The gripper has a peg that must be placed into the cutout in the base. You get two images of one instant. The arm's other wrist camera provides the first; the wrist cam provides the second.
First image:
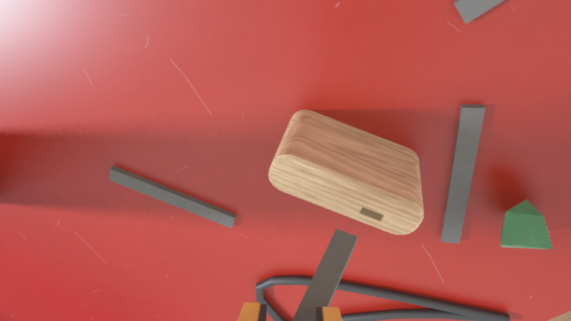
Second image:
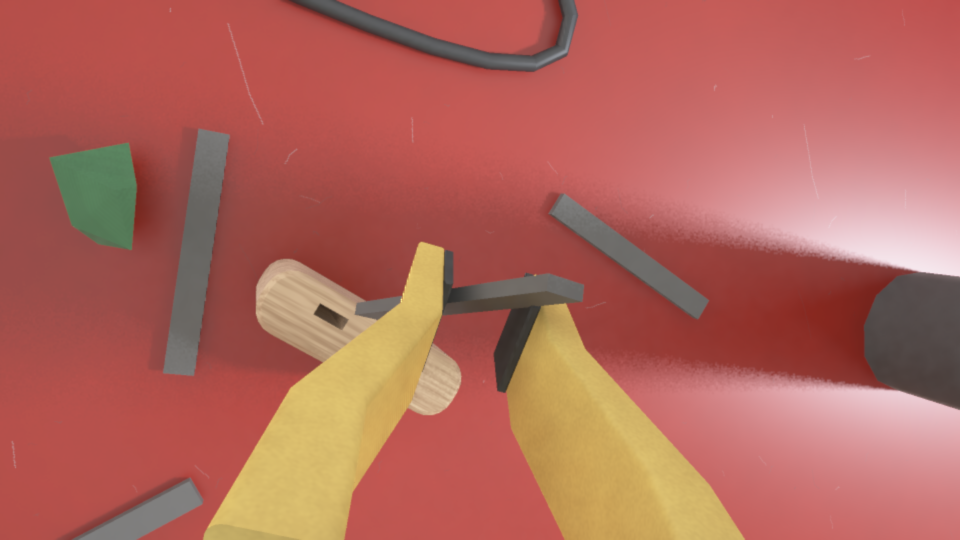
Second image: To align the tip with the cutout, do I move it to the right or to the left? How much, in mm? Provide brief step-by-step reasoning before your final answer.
Tip at (370, 312), cutout at (331, 316)
Gap along the axis ≈ 9.3 mm
Pushed straight in, it lands at (365, 307)
Its miss has a component of 34.6 px to the right
Scale that way ≈ 3.39 px/mm
Offset = 34.6 / 3.39 = 10.2 mm
Answer: Left, 10.2 mm
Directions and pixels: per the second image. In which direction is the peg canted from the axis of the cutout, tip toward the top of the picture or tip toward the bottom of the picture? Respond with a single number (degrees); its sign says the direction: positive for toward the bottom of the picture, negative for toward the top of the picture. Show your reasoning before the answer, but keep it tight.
Tip at (370, 312)
50 mm back along its center line: (471, 299)
If it were straight, that would be at (406, 348)
The difference has a component of 41.7 px toward the top of the picture
At about 4.41 px/mm, that's 41.7 / 4.41 = 9.5 mm
Its tail end leans asin(9.5 / 50) = 11° that way, so its tip points toward the bottom of the picture
Answer: 11
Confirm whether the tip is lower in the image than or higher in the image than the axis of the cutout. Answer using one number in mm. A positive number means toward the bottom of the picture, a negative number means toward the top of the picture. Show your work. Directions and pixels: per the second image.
Tip at (370, 312), cutout at (331, 316)
Gap along the axis ≈ 9.3 mm
Pushed straight in, it lands at (365, 307)
Its miss has a component of 7.8 px toward the top of the picture
Scale that way ≈ 3.32 px/mm
Offset = 7.8 / 3.32 = 2.3 mm
Answer: -2.3
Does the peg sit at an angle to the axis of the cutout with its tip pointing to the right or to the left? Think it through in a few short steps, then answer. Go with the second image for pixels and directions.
Tip at (370, 312)
50 mm back along its center line: (471, 299)
If it were straight, that would be at (406, 348)
The difference has a component of 69.7 px to the right
At about 4.34 px/mm, that's 69.7 / 4.34 = 16.1 mm
Its tail end leans asin(16.1 / 50) = 19° that way, so its tip points to the left
Answer: Left
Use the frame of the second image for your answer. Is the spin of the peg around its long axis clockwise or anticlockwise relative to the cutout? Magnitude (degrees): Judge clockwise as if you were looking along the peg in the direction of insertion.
Anticlockwise, 17°
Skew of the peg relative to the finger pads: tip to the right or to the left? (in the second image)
Left
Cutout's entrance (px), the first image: (371, 214)
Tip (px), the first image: (346, 234)
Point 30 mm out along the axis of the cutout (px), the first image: (368, 267)
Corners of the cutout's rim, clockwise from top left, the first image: (362, 206), (384, 215), (380, 221), (358, 213)
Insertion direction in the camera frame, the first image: [0.21, -0.55, 0.81]
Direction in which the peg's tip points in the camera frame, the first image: [0.45, -0.70, 0.56]
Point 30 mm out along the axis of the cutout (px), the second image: (343, 336)
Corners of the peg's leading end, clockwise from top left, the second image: (356, 302), (385, 309), (383, 321), (354, 314)
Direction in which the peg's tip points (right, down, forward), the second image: [-0.59, 0.10, 0.80]
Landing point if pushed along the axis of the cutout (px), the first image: (348, 219)
